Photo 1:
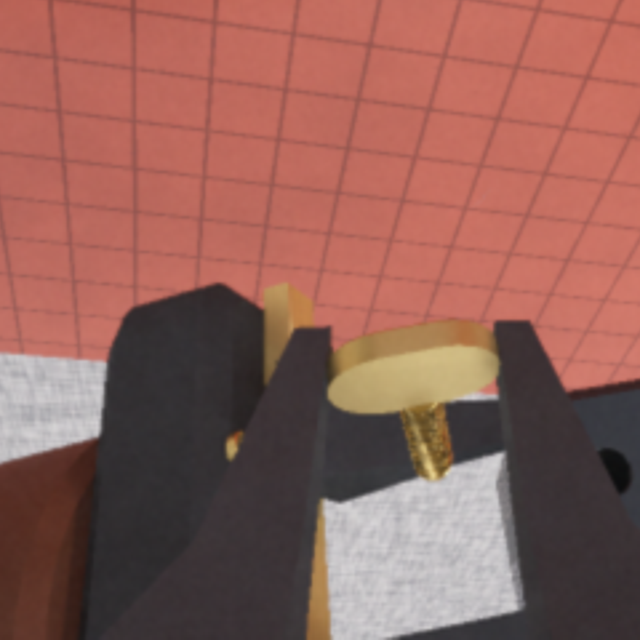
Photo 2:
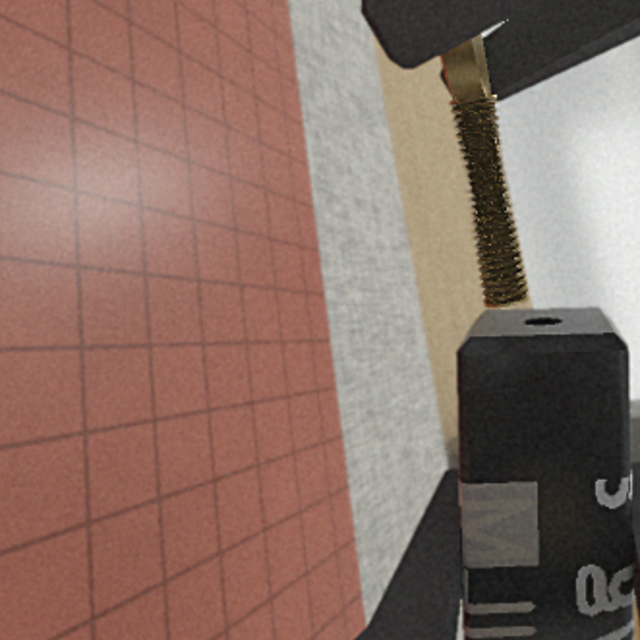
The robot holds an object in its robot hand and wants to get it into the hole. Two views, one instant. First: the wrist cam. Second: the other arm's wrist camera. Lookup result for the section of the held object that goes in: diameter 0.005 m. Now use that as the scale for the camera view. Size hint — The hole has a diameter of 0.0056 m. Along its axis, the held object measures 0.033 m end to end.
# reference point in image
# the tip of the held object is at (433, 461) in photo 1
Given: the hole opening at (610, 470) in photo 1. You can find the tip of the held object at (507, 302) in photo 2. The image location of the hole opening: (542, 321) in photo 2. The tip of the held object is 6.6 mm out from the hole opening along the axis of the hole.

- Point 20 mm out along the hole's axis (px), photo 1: (639, 432)
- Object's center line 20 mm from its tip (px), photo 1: (419, 394)
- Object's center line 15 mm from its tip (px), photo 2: (482, 157)
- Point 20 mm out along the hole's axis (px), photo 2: (539, 180)
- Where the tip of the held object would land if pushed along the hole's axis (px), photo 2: (508, 365)
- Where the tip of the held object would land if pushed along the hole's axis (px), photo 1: (433, 472)
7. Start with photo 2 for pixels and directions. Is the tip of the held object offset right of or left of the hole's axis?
Left
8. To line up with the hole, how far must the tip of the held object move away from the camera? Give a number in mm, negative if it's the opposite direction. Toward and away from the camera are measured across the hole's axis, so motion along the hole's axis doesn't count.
23.4
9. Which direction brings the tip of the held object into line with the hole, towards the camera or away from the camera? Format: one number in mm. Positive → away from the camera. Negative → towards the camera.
23.4
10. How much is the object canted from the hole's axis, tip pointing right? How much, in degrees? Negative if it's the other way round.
8
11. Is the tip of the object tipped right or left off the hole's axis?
Right
